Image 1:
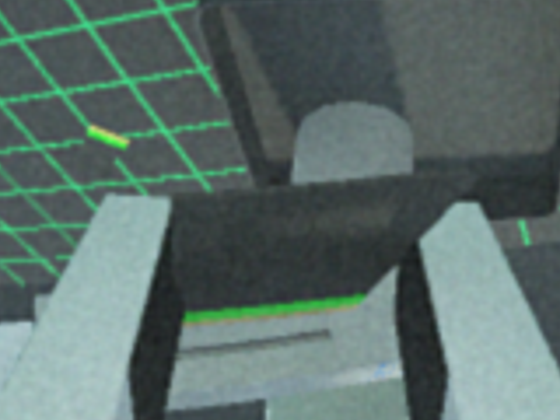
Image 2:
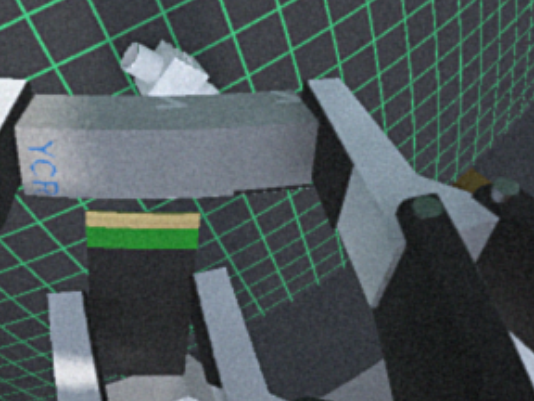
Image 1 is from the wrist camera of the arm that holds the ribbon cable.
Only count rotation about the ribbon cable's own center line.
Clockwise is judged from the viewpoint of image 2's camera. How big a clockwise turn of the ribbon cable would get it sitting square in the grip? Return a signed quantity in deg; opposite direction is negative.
-9
